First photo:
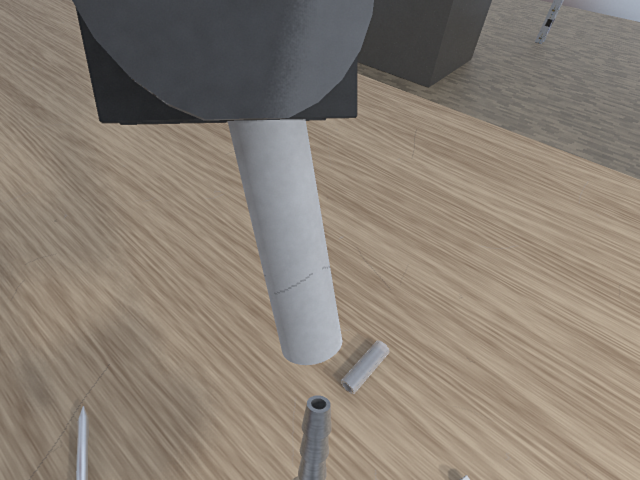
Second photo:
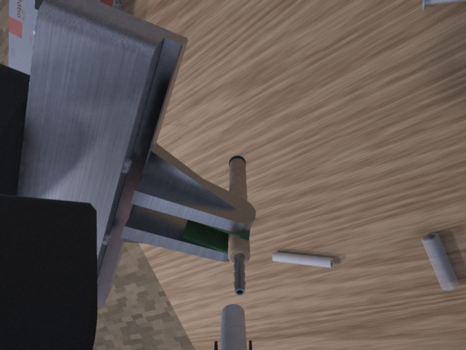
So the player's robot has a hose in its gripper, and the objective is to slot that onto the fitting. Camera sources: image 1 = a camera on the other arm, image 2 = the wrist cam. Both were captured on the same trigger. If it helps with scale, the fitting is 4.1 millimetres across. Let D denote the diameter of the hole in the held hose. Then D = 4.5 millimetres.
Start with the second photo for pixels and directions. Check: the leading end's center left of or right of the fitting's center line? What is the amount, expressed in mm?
2.2 mm left
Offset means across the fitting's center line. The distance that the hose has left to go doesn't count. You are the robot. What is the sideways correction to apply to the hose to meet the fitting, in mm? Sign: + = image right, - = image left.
+2.2 mm
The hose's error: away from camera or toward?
Toward the camera.
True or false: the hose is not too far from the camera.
True
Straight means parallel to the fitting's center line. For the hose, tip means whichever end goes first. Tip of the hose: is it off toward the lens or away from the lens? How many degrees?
Away from the lens, 14°
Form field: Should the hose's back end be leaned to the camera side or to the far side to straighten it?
The back end should be leaned 14° to the far side.
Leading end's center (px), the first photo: (312, 346)
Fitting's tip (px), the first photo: (318, 403)
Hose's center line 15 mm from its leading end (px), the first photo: (288, 225)
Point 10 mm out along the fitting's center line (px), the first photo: (324, 337)
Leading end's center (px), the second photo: (232, 313)
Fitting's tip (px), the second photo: (239, 292)
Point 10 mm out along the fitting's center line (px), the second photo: (240, 317)
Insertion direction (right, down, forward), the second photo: [0.00, -0.53, 0.85]
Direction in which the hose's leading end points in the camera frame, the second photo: [-0.01, -0.30, 0.95]
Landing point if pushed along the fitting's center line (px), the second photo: (232, 287)
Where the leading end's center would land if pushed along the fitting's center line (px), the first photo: (306, 419)
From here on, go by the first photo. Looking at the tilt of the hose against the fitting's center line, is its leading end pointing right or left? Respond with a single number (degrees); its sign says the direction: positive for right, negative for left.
14
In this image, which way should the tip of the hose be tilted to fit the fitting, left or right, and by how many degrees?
Left, 14 degrees
